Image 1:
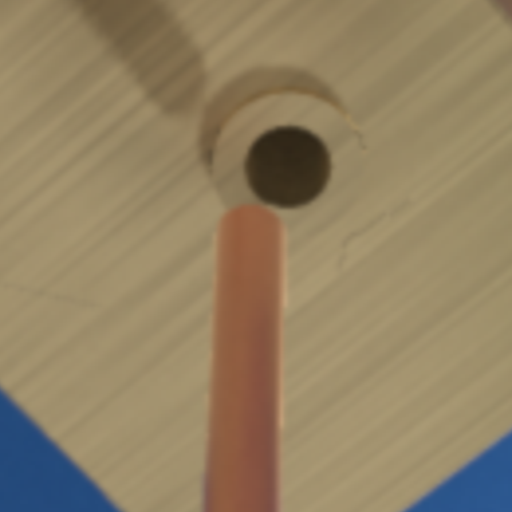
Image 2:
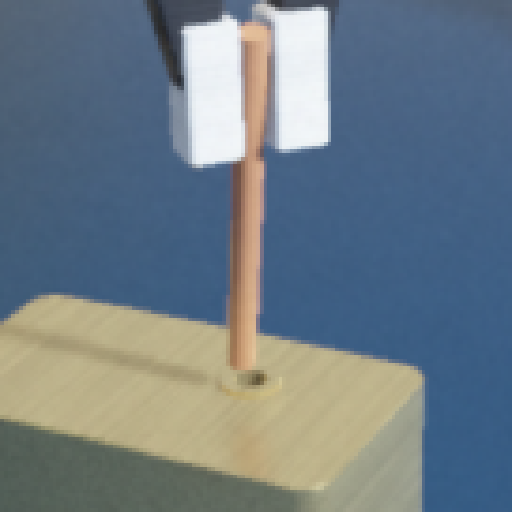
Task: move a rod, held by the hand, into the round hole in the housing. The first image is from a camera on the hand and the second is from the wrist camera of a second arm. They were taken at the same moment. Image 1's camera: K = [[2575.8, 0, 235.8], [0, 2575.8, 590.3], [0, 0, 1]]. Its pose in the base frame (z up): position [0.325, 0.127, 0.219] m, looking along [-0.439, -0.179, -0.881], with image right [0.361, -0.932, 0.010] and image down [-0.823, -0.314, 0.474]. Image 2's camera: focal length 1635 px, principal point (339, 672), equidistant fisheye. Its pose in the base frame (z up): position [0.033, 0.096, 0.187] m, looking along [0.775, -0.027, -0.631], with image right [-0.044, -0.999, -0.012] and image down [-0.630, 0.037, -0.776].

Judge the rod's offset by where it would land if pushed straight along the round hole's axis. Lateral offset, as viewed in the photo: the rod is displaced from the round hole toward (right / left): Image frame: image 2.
Left
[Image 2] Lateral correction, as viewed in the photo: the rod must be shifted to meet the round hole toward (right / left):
Right
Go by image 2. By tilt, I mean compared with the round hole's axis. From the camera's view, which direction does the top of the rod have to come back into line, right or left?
Left
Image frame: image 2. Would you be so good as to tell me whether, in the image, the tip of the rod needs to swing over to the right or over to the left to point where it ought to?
It needs to swing 3° over to the right.
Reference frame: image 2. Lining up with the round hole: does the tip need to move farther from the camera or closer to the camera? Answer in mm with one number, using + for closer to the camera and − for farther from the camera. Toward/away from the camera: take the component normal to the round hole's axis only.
-3.4
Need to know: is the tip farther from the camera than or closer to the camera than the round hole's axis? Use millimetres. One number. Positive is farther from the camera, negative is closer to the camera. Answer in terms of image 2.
-3.4
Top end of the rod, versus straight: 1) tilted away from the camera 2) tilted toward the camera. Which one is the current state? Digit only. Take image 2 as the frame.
2
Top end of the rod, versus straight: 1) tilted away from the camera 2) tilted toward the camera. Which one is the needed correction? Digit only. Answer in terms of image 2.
1
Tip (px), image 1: (250, 233)
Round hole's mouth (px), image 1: (288, 167)
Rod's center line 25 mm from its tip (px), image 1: (242, 487)
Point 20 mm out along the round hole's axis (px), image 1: (297, 277)
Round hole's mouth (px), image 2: (251, 378)
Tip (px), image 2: (241, 361)
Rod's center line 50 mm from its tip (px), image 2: (249, 111)
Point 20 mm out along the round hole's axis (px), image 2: (246, 271)
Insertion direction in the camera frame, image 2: [0.01, 0.78, 0.63]
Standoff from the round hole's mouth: 5.2 mm
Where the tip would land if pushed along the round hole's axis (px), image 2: (242, 388)
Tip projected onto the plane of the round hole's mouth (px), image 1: (249, 206)
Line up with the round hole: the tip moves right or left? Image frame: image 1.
Right
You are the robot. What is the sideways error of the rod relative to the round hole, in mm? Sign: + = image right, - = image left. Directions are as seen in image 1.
-2.7 mm
